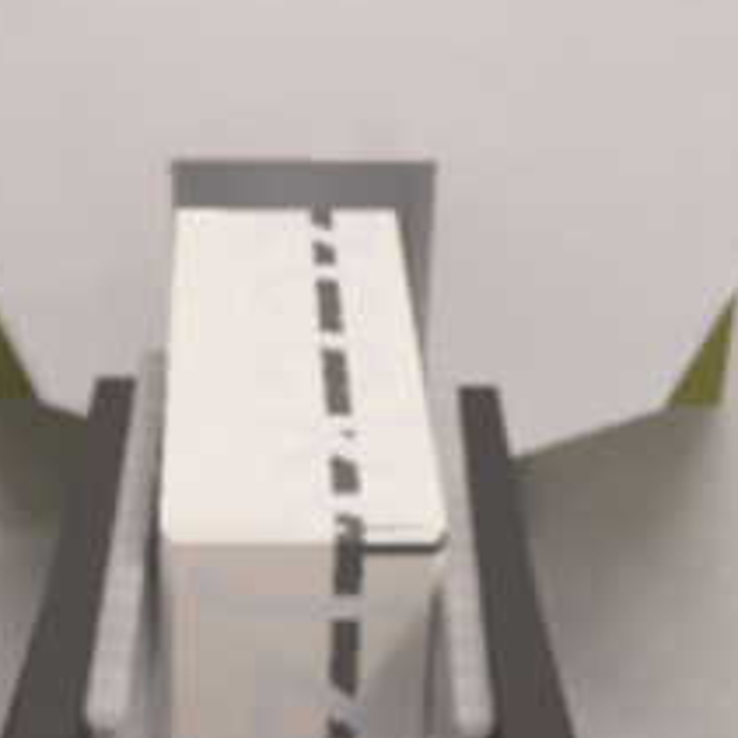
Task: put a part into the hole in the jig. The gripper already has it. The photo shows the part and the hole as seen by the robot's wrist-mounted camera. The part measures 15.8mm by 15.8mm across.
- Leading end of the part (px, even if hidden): (283, 301)
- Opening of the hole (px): (301, 277)
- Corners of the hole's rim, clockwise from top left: (170, 158), (437, 161), (423, 389), (173, 385)
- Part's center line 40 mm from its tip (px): (300, 641)
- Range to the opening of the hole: 15.4 cm
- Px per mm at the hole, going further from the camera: 11.0
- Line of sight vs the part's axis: 29.1°
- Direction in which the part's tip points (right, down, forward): [-0.01, -0.49, 0.87]
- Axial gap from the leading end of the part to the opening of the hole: 8.6 mm
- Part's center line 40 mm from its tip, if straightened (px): (283, 642)
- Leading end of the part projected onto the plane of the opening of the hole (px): (283, 248)
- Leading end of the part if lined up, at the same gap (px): (302, 331)

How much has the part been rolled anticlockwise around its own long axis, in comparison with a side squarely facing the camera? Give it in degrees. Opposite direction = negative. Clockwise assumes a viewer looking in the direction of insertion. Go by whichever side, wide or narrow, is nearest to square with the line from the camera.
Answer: -3.5
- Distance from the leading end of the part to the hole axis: 2.9 mm
